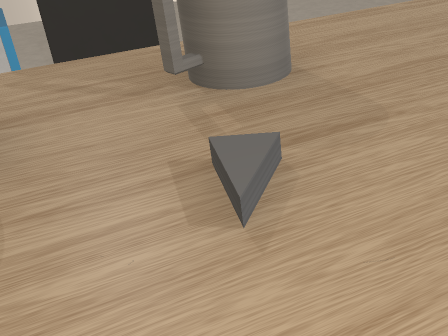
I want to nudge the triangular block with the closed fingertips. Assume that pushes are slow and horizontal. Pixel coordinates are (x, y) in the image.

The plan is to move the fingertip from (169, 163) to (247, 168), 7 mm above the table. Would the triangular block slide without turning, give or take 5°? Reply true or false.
false
